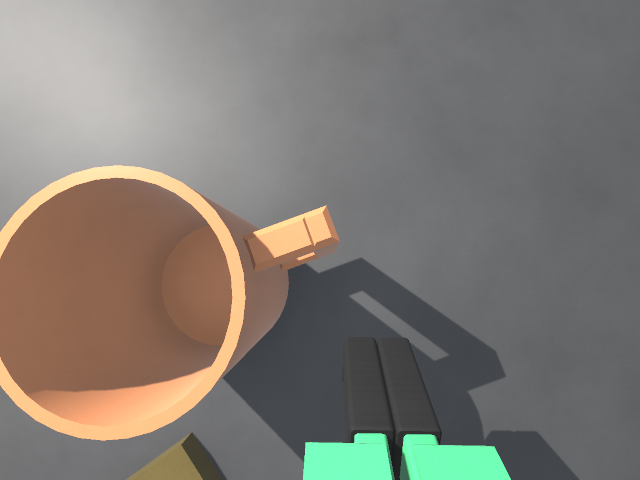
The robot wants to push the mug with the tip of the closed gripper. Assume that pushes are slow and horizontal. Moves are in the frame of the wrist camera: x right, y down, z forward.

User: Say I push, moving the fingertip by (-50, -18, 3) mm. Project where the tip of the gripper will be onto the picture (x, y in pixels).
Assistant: (227, 304)

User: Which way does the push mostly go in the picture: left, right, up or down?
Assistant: left

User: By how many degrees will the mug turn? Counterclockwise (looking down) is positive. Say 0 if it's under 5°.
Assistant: 0
